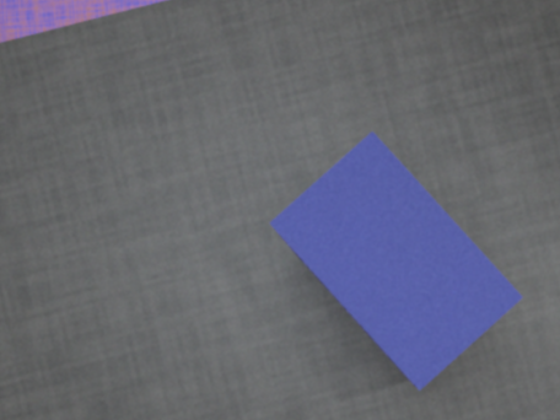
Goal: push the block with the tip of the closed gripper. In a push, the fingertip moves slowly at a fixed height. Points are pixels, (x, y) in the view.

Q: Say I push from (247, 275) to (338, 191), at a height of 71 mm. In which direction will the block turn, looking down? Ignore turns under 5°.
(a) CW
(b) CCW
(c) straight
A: a
